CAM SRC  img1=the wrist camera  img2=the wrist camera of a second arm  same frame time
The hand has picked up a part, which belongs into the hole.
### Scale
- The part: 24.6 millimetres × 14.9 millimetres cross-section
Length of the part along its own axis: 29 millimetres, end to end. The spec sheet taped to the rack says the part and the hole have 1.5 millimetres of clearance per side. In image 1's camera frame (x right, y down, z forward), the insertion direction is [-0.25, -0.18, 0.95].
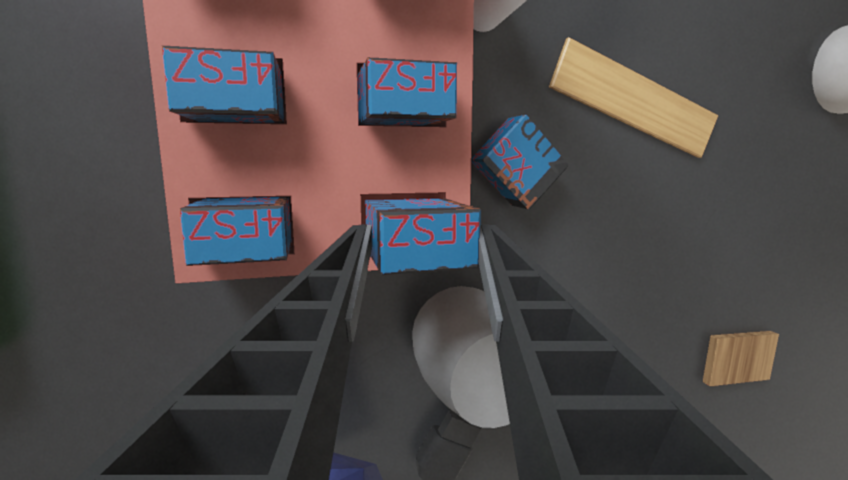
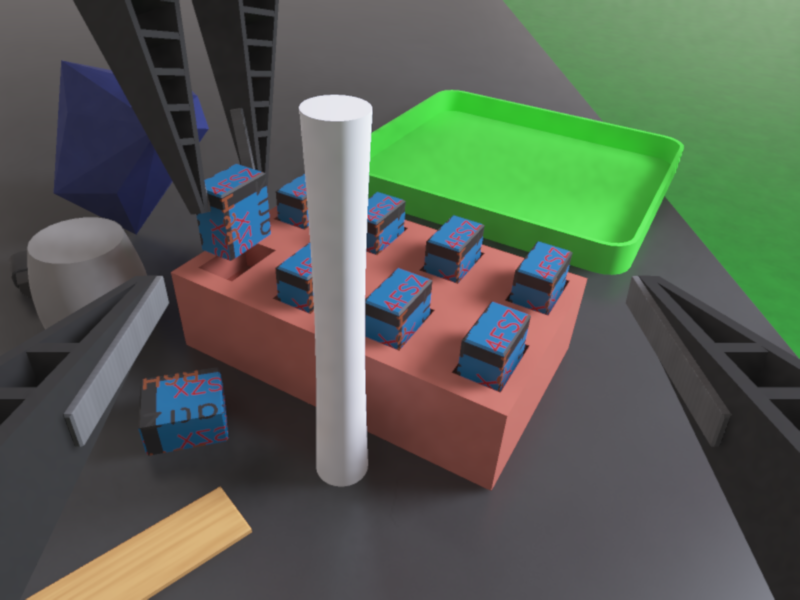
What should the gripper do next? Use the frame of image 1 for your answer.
It's lined up and straight, so push it straight in.
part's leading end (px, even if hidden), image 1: [406, 224]
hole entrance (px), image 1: [404, 221]
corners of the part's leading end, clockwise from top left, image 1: [367, 202], [443, 200], [443, 243], [369, 247]
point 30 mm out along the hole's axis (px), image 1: [429, 237]
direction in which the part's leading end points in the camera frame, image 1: [-0.25, -0.18, 0.95]
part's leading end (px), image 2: [237, 243]
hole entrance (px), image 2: [238, 258]
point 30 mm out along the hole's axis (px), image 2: [229, 193]
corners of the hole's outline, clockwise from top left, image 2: [198, 267], [243, 238], [276, 250], [231, 281]
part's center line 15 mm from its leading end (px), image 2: [233, 210]
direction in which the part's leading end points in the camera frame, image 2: [-0.04, 0.80, 0.60]
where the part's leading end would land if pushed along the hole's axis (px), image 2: [239, 258]
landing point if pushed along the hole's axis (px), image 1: [402, 220]
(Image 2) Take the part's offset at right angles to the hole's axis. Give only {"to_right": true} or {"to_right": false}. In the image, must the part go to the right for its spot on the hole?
{"to_right": false}
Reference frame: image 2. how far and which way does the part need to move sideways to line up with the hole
0.7 mm left
